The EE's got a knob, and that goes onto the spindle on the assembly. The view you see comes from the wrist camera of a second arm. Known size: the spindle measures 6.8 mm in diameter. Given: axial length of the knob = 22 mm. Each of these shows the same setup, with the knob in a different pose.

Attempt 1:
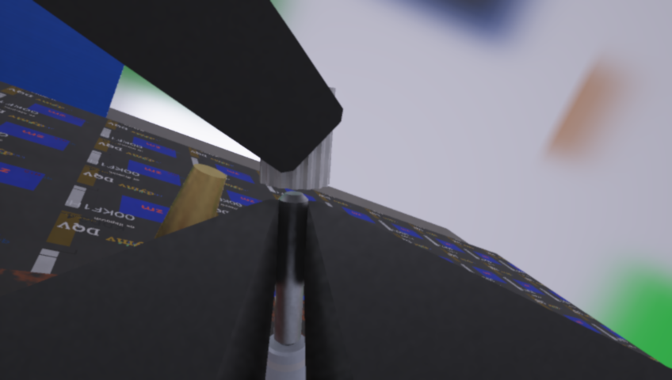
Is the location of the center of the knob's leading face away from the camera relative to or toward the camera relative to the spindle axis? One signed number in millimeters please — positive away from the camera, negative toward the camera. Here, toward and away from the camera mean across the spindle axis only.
0

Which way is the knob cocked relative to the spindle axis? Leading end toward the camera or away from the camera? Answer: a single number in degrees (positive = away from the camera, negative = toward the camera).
-0.3
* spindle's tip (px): [293, 193]
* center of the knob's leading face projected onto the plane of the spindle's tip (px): [294, 193]

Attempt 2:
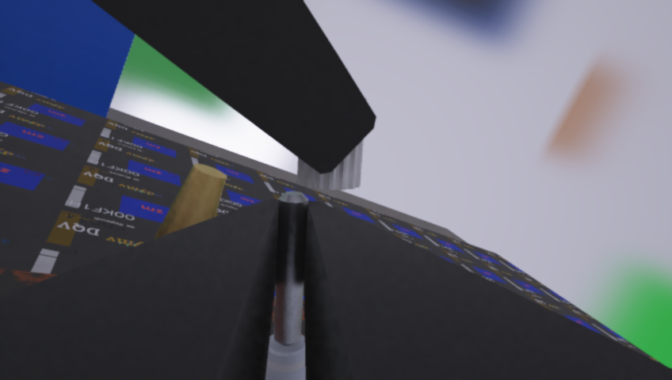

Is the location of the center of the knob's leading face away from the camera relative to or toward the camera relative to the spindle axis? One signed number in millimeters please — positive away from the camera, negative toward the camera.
9

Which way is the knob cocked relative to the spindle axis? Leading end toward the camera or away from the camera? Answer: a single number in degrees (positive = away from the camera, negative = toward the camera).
-1.8
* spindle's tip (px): [293, 193]
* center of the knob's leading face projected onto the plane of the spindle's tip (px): [328, 187]

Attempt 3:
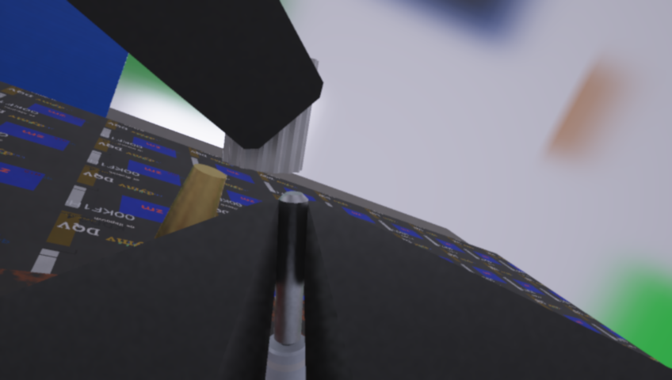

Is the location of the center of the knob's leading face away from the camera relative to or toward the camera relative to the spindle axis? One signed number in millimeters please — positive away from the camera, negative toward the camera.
-10
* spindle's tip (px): [293, 193]
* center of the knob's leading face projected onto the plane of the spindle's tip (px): [261, 203]

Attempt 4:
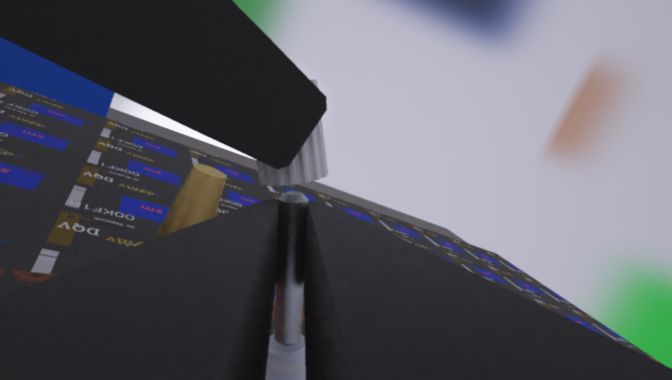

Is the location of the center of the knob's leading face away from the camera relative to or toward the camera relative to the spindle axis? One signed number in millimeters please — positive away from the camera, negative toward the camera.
2

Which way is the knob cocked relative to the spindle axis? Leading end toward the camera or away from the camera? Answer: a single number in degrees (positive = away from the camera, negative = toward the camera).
-2.2
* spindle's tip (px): [293, 193]
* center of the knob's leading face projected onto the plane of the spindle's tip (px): [293, 191]
